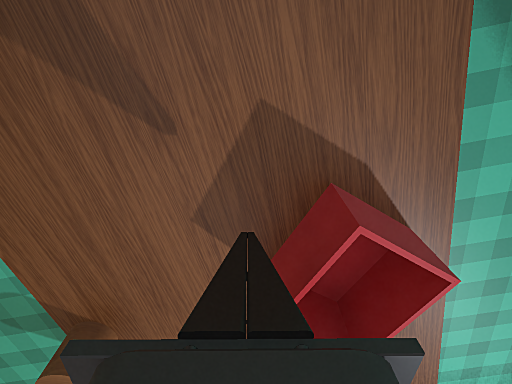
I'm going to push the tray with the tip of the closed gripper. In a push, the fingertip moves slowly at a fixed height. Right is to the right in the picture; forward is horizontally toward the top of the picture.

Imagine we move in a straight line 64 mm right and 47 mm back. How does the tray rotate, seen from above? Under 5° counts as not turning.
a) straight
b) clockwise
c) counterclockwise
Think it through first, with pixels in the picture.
The push goes from (247, 236) to (344, 292).
In the picture, it goes mostly right.
The center of mass is at (342, 269). Projected to the push's height, it's at (355, 297).
The push's line passes through the center of mass.
Pushing right, through the center of mass, slides it with almost no turn.
Answer: a

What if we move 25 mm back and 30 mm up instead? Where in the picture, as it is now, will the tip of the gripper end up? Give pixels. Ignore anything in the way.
(247, 307)

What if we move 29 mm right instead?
(296, 235)
